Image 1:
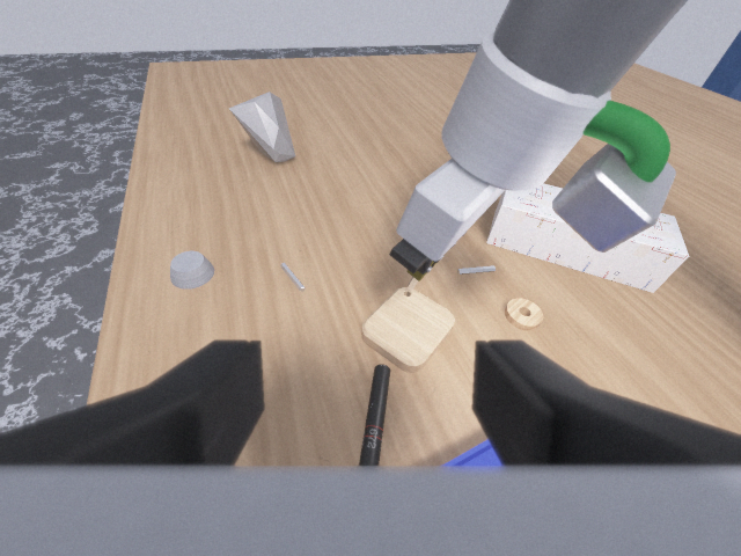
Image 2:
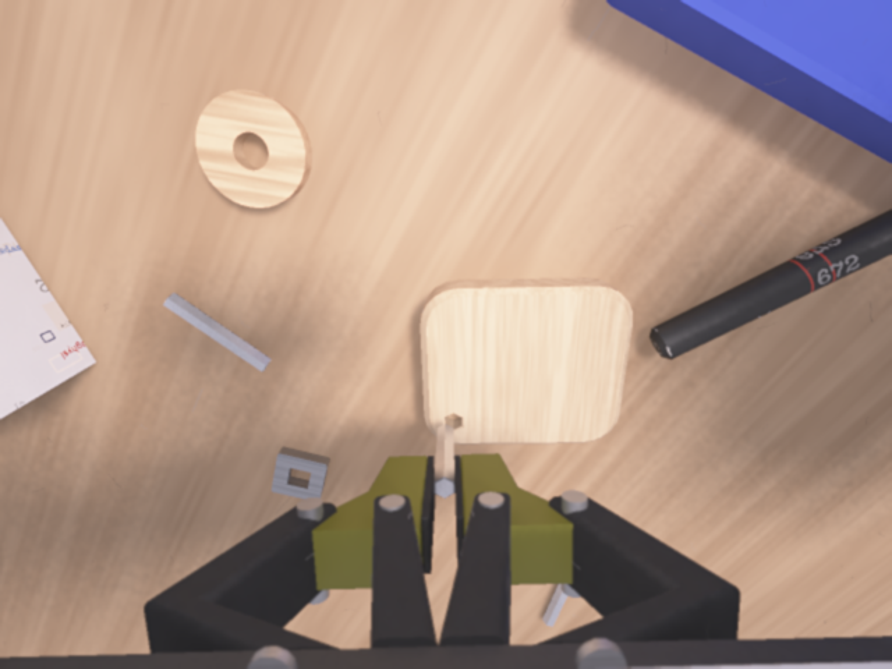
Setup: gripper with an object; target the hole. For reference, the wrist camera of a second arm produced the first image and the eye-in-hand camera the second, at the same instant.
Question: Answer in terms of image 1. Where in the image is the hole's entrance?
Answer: [407, 293]

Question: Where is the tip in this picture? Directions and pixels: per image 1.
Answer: [410, 287]

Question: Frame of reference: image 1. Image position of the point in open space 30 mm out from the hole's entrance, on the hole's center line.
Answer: [413, 267]

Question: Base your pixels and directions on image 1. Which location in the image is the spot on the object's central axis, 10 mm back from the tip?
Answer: [414, 280]

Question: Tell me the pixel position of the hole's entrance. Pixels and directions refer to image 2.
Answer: [453, 422]

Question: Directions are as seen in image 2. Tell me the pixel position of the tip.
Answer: [445, 431]

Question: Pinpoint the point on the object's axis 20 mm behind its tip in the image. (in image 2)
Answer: [445, 459]

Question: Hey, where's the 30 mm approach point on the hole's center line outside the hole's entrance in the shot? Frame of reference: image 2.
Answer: [453, 488]

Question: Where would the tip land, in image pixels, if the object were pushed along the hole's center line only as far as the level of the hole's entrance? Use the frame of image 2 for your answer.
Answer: [445, 422]

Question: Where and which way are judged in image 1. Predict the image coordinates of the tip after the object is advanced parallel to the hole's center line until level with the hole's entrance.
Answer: [409, 291]

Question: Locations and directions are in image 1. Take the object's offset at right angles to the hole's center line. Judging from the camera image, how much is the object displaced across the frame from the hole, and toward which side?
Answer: 1.1 mm toward the right

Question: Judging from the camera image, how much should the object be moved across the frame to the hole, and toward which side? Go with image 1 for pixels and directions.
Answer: 1.1 mm toward the left

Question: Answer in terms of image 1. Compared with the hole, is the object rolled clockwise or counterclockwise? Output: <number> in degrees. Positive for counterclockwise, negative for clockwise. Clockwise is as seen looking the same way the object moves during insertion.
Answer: +0.9

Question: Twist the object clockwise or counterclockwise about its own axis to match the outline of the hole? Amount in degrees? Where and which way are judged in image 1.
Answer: Clockwise, 0.9°

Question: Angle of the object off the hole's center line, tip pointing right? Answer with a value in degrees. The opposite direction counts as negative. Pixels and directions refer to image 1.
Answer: -11.9

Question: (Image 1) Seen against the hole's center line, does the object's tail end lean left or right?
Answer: Right

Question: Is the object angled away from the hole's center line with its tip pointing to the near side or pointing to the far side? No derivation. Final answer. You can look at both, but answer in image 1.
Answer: Far side

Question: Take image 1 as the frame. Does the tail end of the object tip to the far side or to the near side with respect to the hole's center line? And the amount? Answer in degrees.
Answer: Near side, 6.3°

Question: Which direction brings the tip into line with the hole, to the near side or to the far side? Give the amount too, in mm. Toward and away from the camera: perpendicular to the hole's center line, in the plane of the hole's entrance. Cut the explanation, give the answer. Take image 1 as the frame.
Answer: Near side, 2.2 mm

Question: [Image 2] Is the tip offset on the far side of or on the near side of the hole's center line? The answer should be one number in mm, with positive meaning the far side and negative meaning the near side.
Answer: 0.0
